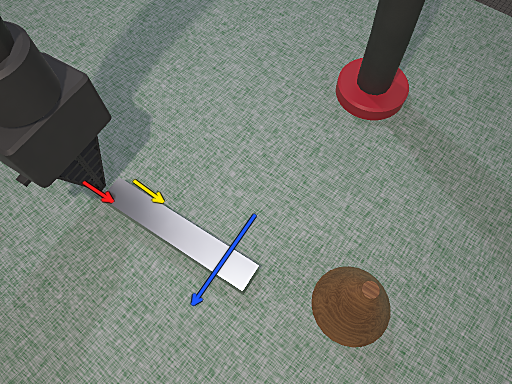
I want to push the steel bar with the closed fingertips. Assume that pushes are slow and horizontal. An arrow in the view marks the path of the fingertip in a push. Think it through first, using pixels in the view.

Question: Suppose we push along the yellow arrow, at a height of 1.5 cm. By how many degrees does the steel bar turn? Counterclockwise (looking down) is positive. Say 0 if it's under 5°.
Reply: Center of mass: [178, 233]
Path: [134, 181] to [162, 201]
Looking along the push, its line passes 1.7 cm left of the center of mass.
The fingertip meets that side 87° from head-on, so it slides along it, and the force ends up near the center of mass.
Answer: 0
